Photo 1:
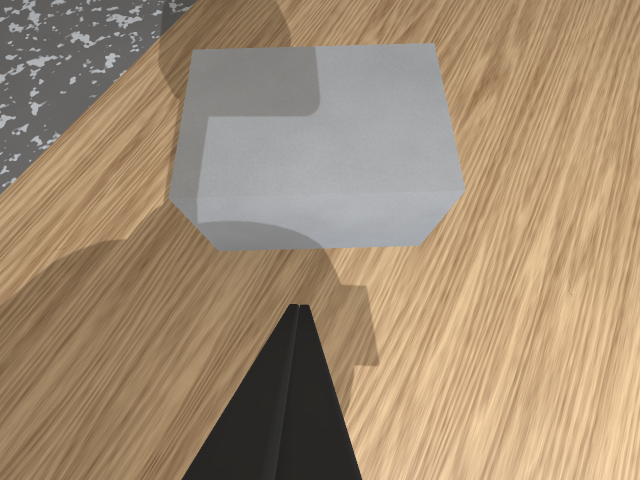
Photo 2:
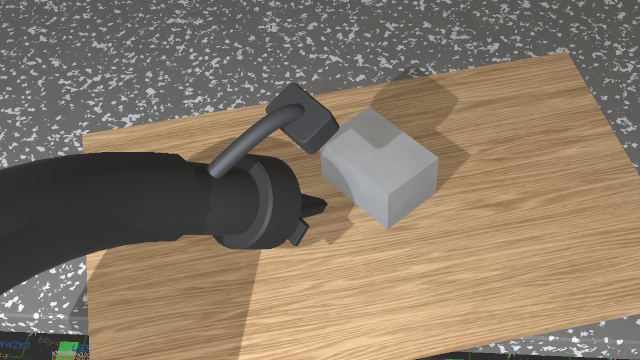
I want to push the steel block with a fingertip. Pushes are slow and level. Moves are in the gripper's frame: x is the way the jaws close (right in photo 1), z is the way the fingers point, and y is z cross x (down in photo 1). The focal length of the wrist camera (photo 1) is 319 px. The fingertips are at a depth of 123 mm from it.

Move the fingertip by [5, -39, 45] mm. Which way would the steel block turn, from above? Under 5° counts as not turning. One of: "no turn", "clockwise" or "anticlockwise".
no turn

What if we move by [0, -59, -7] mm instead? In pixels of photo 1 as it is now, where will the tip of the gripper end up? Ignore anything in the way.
[295, 167]

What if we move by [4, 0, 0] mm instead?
[309, 314]

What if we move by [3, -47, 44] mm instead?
[314, 164]

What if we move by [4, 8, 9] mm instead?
[311, 314]

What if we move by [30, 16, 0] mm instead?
[374, 348]

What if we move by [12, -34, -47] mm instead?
[335, 341]
